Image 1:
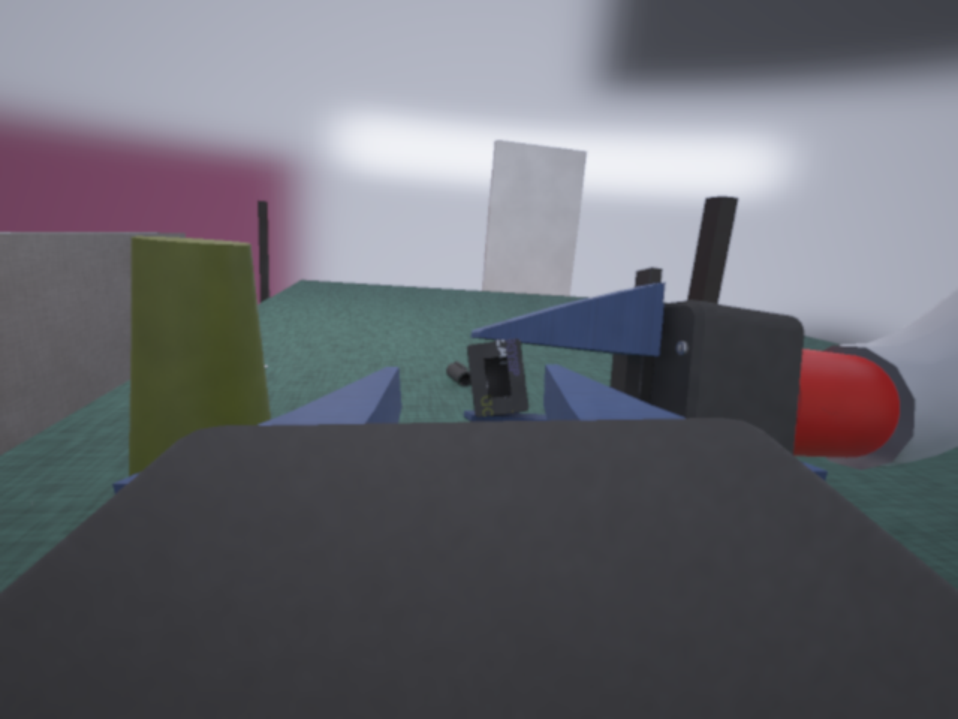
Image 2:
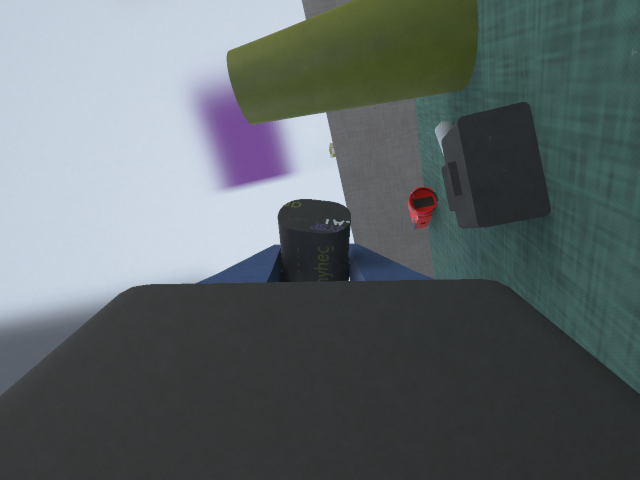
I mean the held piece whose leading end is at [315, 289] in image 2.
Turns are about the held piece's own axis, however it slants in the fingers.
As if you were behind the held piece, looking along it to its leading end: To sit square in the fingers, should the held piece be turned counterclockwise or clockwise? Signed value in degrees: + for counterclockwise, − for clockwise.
12

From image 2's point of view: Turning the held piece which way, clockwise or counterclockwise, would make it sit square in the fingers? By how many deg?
12 degrees counterclockwise

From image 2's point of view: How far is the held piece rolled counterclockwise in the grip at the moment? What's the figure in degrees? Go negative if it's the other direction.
-12

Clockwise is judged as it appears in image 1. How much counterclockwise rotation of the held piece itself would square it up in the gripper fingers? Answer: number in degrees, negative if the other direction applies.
-12
